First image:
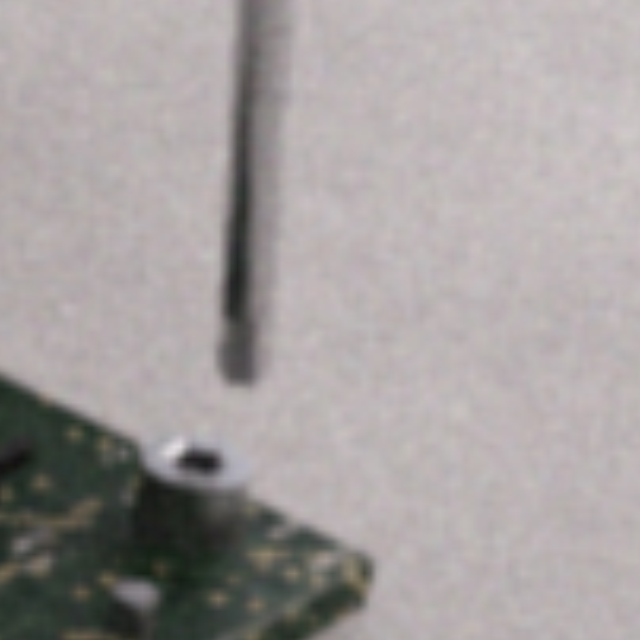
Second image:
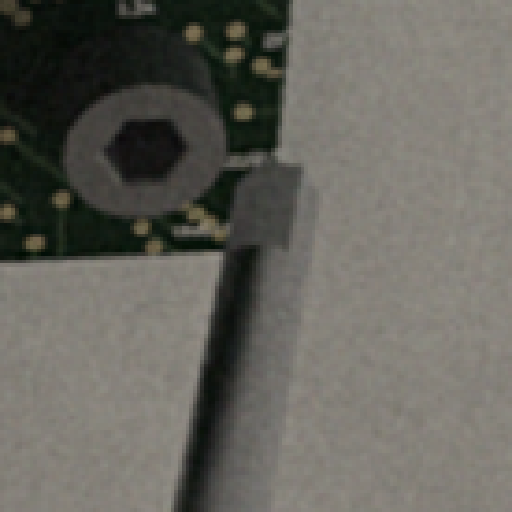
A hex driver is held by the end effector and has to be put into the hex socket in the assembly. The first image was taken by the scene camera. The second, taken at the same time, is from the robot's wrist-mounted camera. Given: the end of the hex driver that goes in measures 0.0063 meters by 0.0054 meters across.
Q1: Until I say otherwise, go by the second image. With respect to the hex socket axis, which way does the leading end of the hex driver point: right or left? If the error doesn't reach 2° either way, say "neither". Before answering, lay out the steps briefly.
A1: Leading end at (279, 188)
30 mm back along its center line: (226, 483)
If it were straight, that would be at (363, 470)
The difference has a component of 136.7 px left
At about 15.67 px/mm, that's 136.7 / 15.67 = 8.7 mm
Its back end leans asin(8.7 / 30) = 17° that way, so its leading end points right
Final answer: Right

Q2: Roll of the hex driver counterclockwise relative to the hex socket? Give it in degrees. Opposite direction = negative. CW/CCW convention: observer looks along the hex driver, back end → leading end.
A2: 0

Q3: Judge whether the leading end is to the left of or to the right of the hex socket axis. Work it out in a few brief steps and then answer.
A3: Leading end at (279, 188), hex socket at (145, 152)
Gap along the axis ≈ 7.4 mm
Pushed straight in, it lands at (262, 130)
Its miss has a component of 118.5 px right
Scale that way ≈ 13.04 px/mm
Offset = 118.5 / 13.04 = 9.1 mm
Final answer: Right
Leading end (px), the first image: (243, 373)
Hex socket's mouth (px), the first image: (197, 459)
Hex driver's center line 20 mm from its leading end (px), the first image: (251, 236)
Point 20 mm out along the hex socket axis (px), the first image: (227, 299)
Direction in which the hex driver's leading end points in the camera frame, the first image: [0.01, 0.77, 0.64]
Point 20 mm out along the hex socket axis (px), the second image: (183, 320)
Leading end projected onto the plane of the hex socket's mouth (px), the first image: (232, 431)
